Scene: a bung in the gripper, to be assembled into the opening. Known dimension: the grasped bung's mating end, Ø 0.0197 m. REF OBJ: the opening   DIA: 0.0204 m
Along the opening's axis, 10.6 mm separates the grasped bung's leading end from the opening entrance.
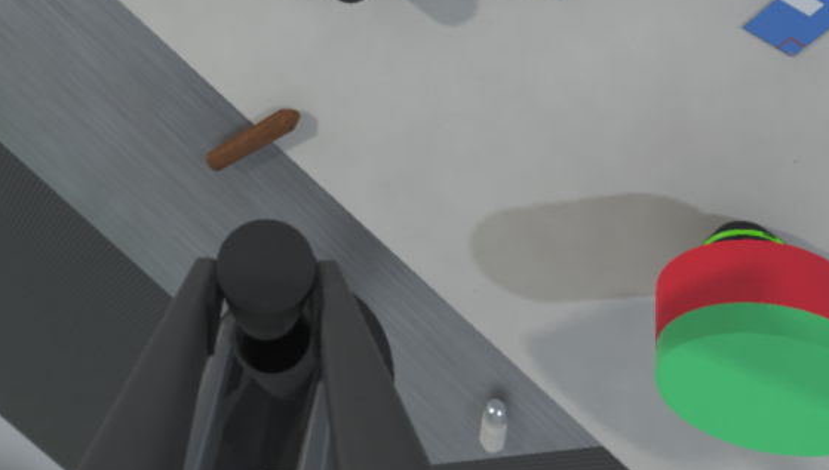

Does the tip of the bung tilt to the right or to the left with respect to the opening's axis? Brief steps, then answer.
Tip at (266, 307)
30 mm back along its center line: (265, 266)
If it were straight, that would be at (240, 264)
The difference has a component of 25.4 px to the right
At about 4.63 px/mm, that's 25.4 / 4.63 = 5.5 mm
Its back end leans asin(5.5 / 30) = 11° that way, so its tip points to the left
So: Left
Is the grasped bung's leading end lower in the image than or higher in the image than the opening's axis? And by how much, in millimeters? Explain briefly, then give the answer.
Tip at (266, 307), opening at (273, 333)
Gap along the axis ≈ 10.6 mm
Pushed straight in, it lands at (273, 319)
Its miss has a component of 14.6 px toward the top of the picture
Scale that way ≈ 3.76 px/mm
Offset = 14.6 / 3.76 = 3.9 mm
So: 3.9 mm higher
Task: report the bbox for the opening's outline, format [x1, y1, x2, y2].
[235, 296, 311, 373]
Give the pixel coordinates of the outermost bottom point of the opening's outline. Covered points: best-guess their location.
(273, 373)
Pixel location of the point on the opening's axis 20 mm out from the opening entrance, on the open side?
(258, 311)
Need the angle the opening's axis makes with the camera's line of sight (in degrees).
18
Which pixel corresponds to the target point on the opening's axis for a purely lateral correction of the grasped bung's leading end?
(265, 322)
